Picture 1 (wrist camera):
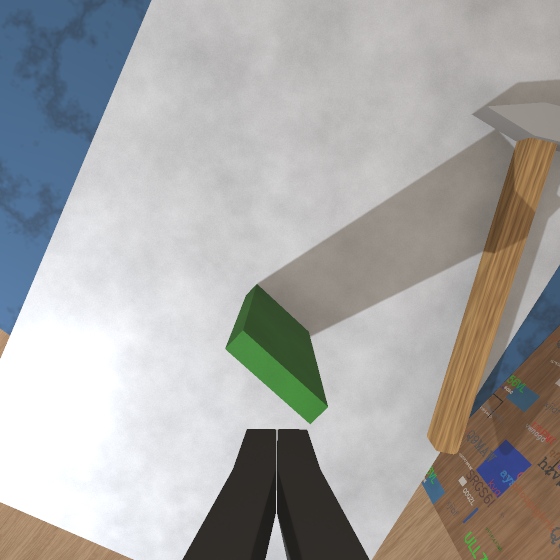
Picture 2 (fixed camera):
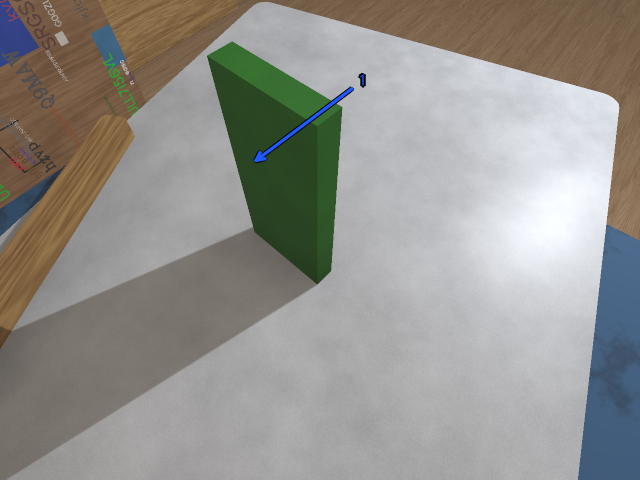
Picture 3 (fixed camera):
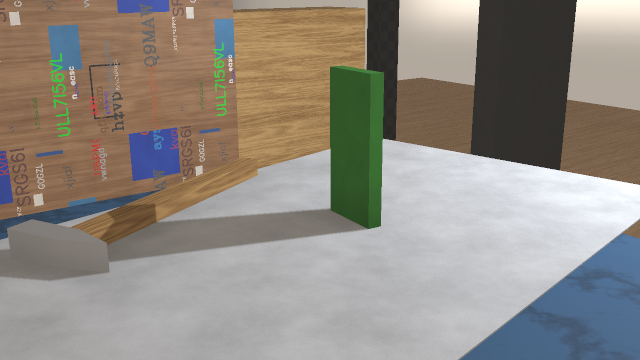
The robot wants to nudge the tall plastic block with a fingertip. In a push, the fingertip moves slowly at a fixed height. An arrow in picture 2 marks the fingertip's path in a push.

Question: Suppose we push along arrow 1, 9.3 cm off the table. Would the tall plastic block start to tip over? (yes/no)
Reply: yes

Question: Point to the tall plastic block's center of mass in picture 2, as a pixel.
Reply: (284, 189)
